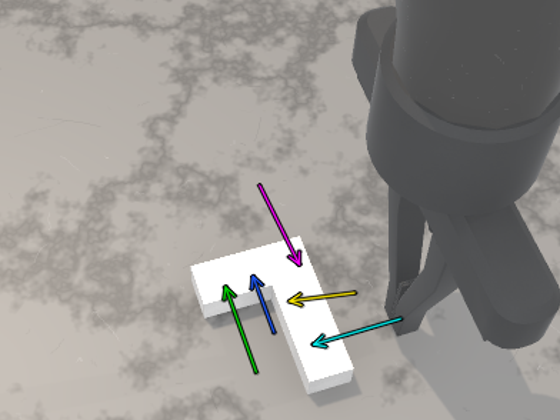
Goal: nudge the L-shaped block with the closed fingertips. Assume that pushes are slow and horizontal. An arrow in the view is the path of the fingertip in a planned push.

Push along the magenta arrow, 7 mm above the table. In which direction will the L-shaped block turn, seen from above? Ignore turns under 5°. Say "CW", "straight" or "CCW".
CW
